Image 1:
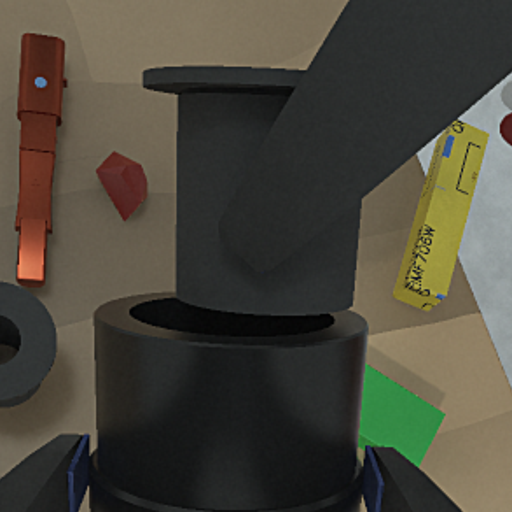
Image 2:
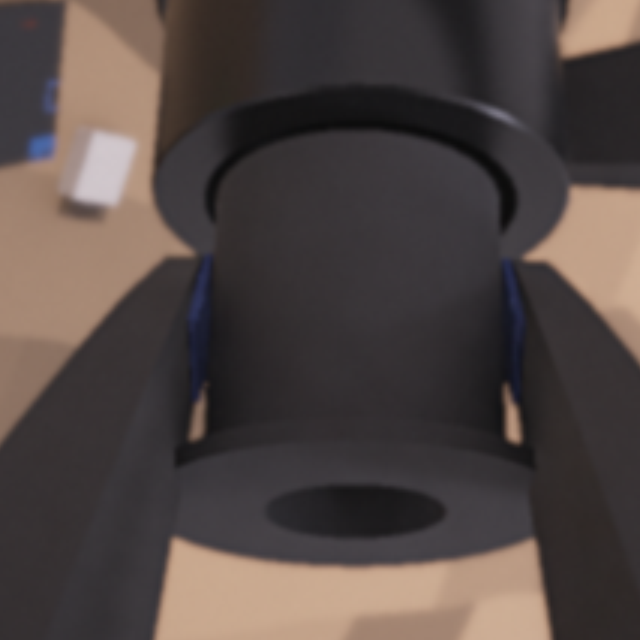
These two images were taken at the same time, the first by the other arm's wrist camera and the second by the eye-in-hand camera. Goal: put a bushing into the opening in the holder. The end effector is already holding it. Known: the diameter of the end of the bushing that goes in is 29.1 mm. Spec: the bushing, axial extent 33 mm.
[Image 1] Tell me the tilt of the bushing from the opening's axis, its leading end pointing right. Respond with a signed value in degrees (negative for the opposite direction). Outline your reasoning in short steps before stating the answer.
Leading end at [264, 297]
30 mm back along its center line: [274, 99]
If it were straight, that would be at [274, 99]
The difference has a component of 0.0 px right
At about 6.6 px/mm, that's 0.0 / 6.6 = 0.0 mm
Its rear end leans asin(0.0 / 30) = 0° that way
So: 0
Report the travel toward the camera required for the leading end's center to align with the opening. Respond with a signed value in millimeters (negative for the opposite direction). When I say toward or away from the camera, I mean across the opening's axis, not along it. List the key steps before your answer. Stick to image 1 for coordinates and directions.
Image 1: leading end at [264, 297], opening at [232, 313]
Image 2: leading end at [358, 207], opening at [361, 207]
Let g be the gap along the axis, d the offset away from image 1's camera, and s the offset to the right in image 1
s ≈ 5.1 mm
In image 1 it looks 2.8 mm out along the axis: 0.98 g + 0.19 d = 2.8
In image 2 it looks -0.3 mm across the axis (right is positive): -0.99 d - 0.11 s = -0.3
Solving: g = 2.9 mm, d = -0.3 mm
So: -0.3
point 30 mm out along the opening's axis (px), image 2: [359, 474]
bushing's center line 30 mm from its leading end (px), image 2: [355, 486]
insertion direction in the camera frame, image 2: [-0.01, -0.89, 0.46]
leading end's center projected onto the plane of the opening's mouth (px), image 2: [358, 182]
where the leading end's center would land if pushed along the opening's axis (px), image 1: [263, 315]
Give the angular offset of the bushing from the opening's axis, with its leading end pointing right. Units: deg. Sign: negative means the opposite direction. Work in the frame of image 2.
0
